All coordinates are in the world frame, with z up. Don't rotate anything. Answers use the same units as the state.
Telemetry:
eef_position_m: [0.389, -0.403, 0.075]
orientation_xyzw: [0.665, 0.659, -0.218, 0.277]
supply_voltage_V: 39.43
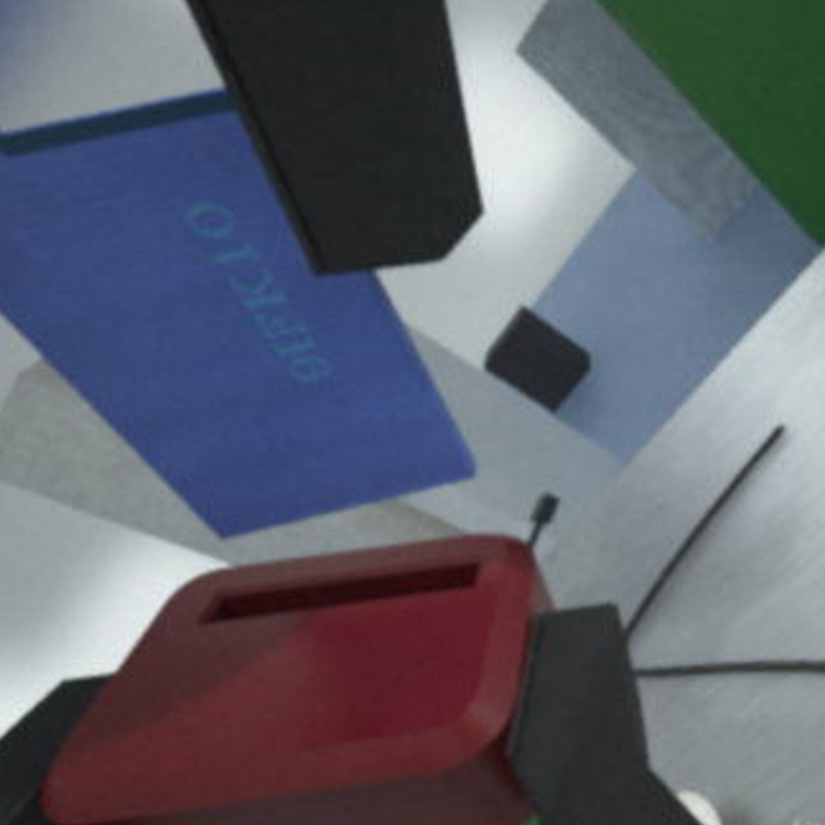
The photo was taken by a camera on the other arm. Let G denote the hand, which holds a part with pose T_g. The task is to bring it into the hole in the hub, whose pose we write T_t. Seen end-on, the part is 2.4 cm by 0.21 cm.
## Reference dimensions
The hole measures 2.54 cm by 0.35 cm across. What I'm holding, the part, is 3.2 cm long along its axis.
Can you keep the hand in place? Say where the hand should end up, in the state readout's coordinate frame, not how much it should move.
[0.389, -0.403, 0.075]
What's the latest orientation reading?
[0.665, 0.659, -0.218, 0.277]
